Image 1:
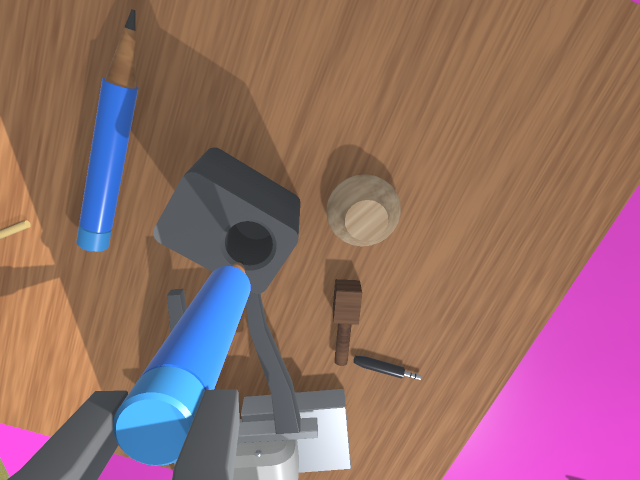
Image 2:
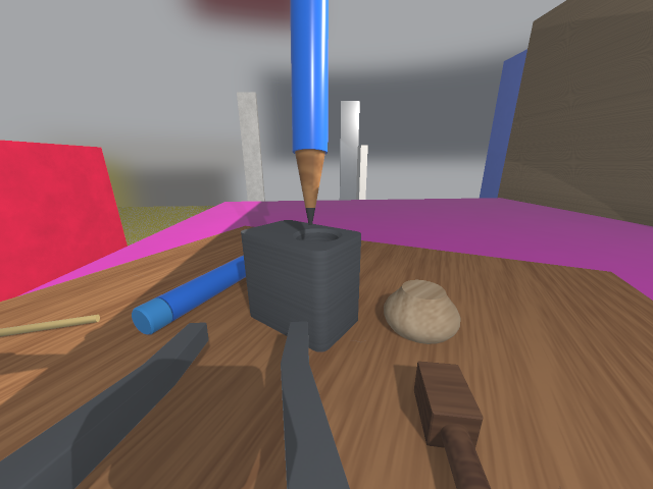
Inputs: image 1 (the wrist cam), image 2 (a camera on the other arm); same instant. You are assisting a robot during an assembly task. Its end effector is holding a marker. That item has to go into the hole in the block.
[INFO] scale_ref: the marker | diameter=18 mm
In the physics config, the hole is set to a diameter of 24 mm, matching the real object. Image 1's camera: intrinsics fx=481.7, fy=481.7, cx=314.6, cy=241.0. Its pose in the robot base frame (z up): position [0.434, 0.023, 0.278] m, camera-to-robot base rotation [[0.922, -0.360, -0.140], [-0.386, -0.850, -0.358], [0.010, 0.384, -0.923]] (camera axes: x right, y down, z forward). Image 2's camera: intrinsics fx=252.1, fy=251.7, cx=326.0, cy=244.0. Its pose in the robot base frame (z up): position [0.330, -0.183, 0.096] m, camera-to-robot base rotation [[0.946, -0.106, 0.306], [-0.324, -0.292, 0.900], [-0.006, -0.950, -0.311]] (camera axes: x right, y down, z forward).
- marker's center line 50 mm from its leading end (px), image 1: x=223, y=297
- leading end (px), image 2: x=310, y=225
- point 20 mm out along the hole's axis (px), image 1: x=243, y=262
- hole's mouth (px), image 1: x=248, y=245
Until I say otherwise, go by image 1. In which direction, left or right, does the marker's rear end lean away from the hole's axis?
left
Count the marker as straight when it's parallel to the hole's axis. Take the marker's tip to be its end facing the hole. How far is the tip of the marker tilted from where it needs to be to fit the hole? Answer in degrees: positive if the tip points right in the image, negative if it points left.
+3°
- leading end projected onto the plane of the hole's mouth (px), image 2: x=310, y=237
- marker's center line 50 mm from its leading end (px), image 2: x=310, y=125
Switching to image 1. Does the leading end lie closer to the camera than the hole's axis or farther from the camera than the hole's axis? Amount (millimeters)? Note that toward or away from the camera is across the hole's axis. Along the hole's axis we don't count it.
farther, 6.8 mm
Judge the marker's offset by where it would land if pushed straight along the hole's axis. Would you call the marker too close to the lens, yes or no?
No
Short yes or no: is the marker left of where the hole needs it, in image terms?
Yes
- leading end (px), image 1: x=241, y=262
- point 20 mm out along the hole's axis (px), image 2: x=316, y=199
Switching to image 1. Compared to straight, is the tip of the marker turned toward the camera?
No
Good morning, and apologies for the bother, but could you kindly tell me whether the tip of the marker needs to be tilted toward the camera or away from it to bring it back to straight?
Toward
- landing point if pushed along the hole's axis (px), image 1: x=243, y=256
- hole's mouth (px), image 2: x=317, y=234
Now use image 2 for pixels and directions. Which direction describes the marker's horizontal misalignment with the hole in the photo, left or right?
Left
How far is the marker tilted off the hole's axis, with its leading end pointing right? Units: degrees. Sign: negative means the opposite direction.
-1
